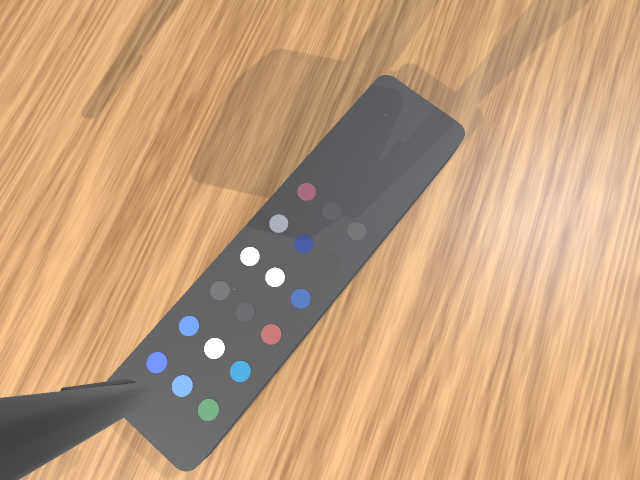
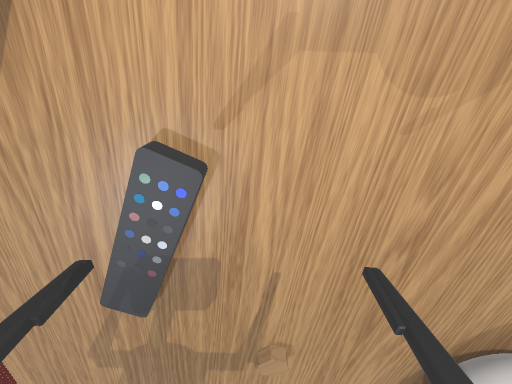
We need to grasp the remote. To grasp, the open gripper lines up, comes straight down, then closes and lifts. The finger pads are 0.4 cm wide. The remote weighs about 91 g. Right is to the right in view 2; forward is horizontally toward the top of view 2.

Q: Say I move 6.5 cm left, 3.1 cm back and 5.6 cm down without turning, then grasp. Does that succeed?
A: No.
